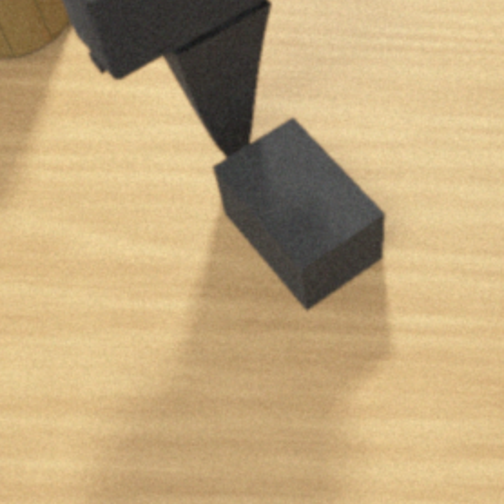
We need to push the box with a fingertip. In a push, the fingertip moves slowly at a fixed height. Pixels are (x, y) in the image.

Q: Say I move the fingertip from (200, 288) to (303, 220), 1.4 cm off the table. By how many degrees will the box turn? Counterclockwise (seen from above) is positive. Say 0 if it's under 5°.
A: 0

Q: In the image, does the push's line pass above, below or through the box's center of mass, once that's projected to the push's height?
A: Through it

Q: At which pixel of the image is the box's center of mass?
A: (300, 213)

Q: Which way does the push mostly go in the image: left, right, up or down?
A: right
